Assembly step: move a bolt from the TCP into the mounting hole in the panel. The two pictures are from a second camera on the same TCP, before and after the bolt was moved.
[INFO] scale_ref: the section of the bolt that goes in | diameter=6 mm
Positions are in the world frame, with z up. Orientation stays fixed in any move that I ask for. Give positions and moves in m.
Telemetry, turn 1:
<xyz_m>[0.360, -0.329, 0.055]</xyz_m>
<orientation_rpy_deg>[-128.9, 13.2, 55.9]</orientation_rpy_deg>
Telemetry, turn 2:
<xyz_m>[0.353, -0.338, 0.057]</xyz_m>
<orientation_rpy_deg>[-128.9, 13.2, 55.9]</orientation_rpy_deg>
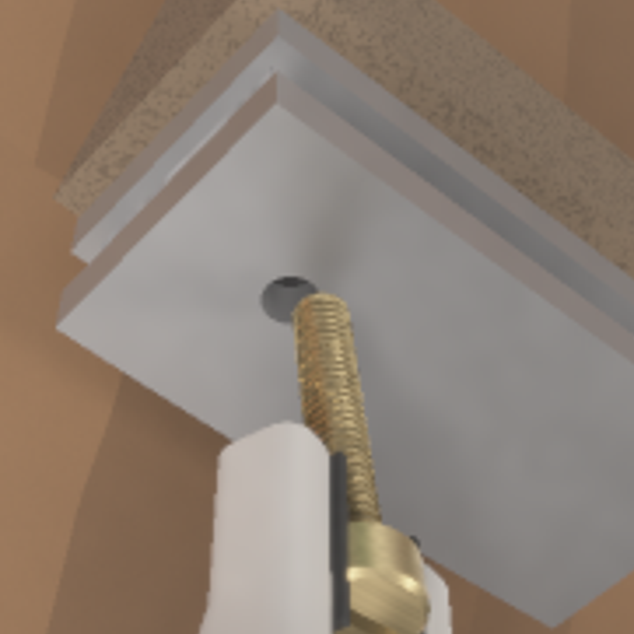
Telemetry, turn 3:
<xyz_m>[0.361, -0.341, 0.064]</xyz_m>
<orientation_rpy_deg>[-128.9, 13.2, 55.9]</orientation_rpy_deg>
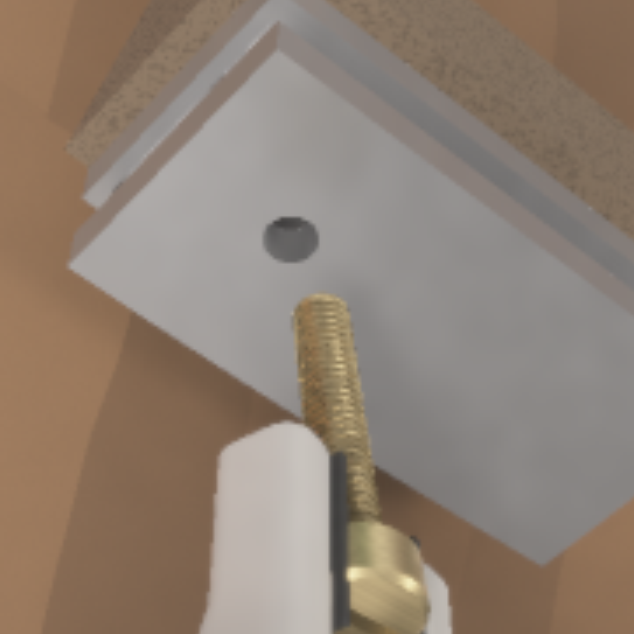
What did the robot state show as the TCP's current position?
[0.361, -0.341, 0.064]
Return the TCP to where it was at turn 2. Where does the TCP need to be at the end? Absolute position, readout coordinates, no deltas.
[0.353, -0.338, 0.057]
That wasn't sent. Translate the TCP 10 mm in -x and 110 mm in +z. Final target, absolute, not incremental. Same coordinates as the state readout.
[0.351, -0.341, 0.174]
